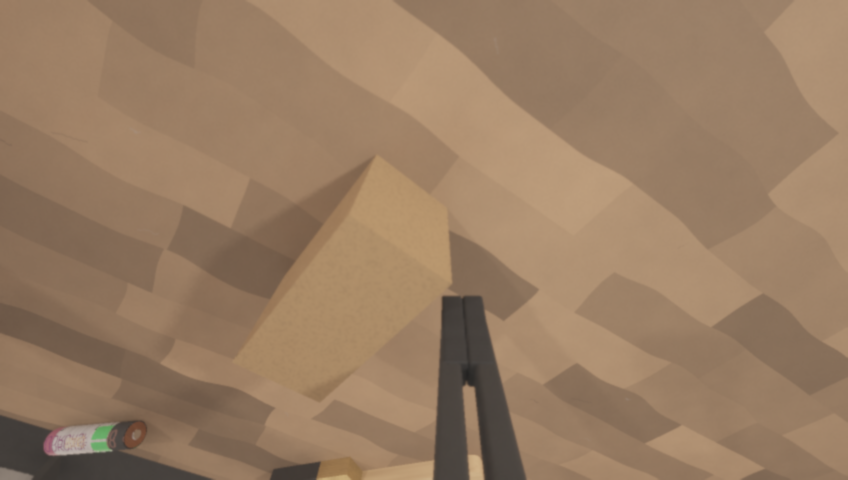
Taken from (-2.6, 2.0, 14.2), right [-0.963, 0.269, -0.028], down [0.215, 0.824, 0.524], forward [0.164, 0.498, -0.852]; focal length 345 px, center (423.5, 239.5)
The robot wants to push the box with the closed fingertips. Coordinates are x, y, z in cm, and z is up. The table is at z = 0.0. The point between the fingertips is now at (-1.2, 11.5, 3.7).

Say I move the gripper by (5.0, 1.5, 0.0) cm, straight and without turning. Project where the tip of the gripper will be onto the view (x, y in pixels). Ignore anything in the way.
(358, 351)

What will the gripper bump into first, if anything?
The box
